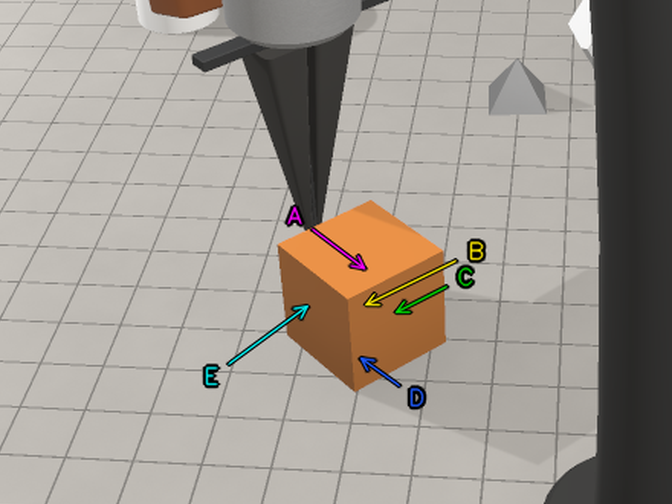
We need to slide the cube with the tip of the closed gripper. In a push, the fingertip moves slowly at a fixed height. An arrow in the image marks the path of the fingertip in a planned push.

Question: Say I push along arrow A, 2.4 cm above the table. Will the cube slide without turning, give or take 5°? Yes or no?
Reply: No
